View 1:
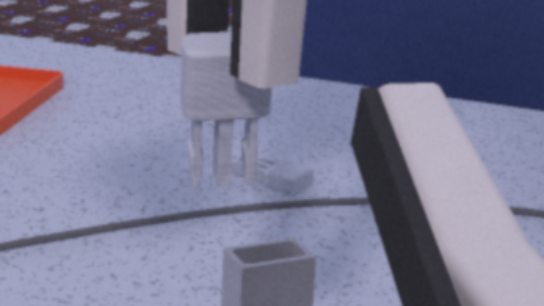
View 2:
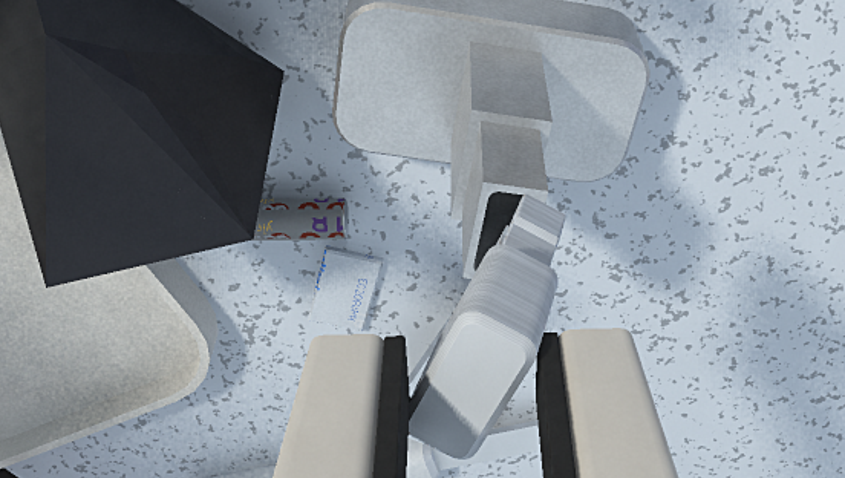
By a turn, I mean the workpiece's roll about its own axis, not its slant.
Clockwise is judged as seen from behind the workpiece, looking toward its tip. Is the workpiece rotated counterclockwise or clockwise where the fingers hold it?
clockwise

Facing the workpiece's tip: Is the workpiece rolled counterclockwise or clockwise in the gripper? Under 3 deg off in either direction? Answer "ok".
counterclockwise

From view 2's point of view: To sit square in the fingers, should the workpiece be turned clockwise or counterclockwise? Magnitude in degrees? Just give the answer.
counterclockwise, 26.4 deg

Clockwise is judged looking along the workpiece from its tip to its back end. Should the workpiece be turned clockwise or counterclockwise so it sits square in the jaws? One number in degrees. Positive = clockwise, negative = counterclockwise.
26.4

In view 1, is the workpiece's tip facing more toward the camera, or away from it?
away
